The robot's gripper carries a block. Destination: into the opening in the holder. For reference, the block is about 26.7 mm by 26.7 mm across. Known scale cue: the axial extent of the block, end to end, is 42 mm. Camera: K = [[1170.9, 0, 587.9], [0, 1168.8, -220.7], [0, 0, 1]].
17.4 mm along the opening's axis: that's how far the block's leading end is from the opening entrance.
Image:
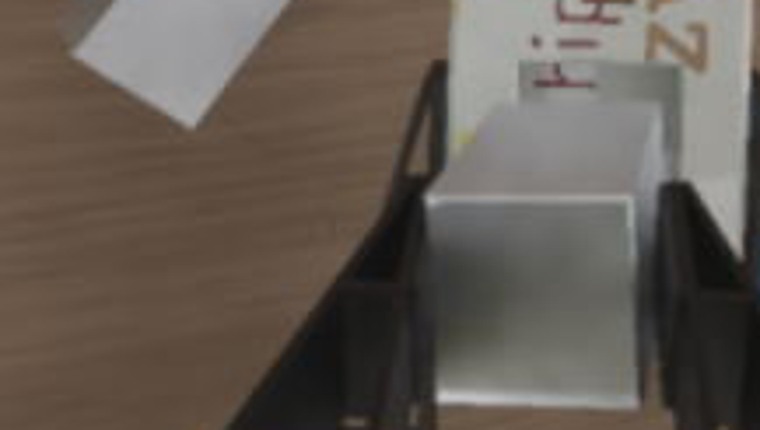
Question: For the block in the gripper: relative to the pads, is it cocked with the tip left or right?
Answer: Right
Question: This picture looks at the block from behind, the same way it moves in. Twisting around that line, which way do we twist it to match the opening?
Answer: Clockwise.
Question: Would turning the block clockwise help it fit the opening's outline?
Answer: Yes.
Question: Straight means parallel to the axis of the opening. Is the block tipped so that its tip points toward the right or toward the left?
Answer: Its tip points toward the right.
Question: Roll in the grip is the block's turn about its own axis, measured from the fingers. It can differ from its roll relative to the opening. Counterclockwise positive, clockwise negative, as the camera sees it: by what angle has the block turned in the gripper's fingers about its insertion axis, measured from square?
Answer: 5.1°
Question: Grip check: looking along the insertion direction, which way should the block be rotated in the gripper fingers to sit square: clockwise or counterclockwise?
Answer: Clockwise
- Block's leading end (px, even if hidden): [581, 184]
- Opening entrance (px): [596, 145]
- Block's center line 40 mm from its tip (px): [534, 296]
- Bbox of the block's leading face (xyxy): [499, 103, 665, 264]
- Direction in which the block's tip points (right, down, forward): [0.14, -0.01, 0.99]
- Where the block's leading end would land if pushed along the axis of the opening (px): [580, 148]
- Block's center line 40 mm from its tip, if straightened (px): [586, 296]
